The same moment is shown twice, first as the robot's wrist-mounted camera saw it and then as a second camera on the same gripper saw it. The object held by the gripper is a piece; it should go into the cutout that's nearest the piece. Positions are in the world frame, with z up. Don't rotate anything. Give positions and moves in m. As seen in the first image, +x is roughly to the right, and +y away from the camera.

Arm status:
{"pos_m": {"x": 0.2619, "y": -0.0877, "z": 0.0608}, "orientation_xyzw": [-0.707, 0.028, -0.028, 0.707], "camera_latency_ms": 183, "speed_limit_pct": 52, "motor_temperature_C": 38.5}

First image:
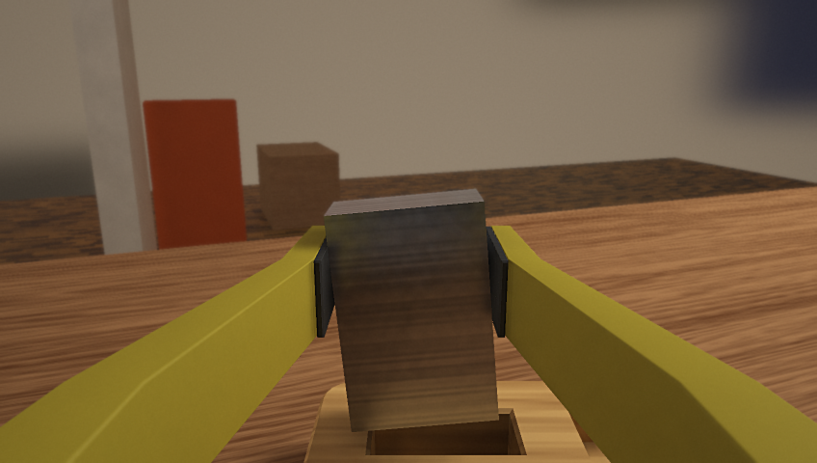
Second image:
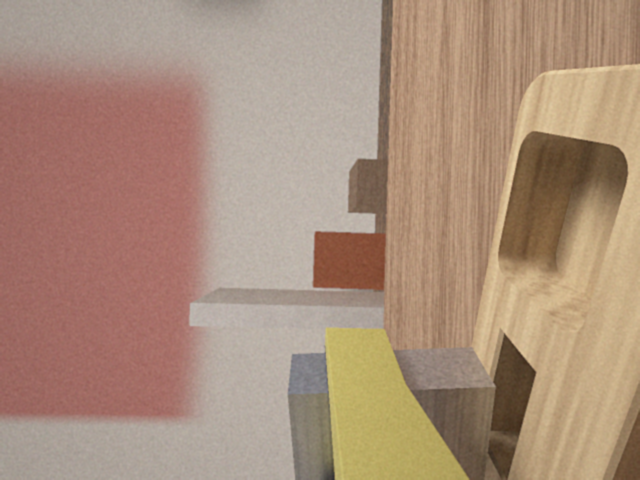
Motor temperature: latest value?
38.5 C

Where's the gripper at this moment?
{"x": 0.2619, "y": -0.0877, "z": 0.0608}

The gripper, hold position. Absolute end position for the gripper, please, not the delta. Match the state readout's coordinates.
{"x": 0.2619, "y": -0.0877, "z": 0.0608}

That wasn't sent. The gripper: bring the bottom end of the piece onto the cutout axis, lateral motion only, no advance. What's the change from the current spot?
{"x": 0.0047, "y": -0.0013, "z": 0.0000}
